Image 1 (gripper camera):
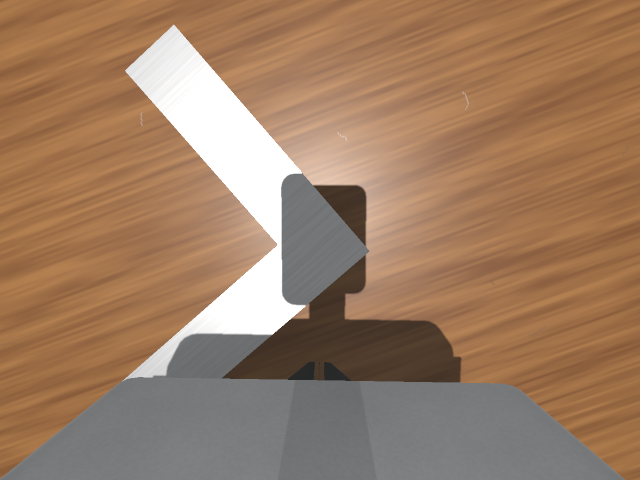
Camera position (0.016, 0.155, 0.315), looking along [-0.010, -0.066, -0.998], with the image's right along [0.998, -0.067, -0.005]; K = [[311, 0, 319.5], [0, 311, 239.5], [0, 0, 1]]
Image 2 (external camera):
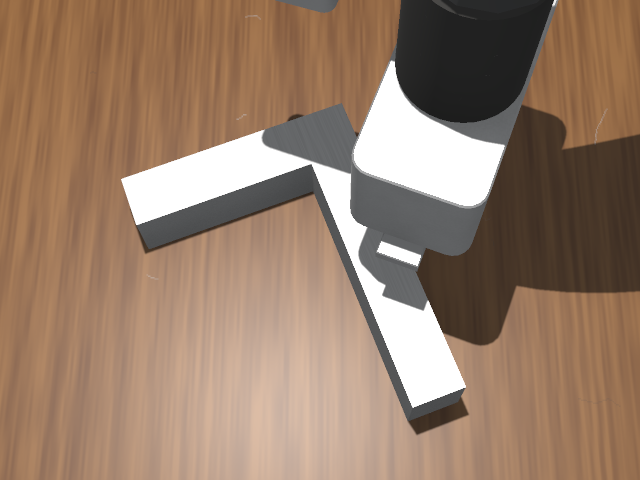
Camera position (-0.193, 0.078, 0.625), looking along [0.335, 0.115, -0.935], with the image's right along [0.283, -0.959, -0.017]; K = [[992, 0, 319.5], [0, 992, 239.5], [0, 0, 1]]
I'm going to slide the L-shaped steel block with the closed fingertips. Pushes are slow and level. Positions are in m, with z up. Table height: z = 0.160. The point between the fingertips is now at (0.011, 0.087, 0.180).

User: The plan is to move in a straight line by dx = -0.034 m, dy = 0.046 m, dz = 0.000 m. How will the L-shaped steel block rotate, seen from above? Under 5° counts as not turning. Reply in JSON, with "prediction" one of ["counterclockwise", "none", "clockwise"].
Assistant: {"prediction": "none"}
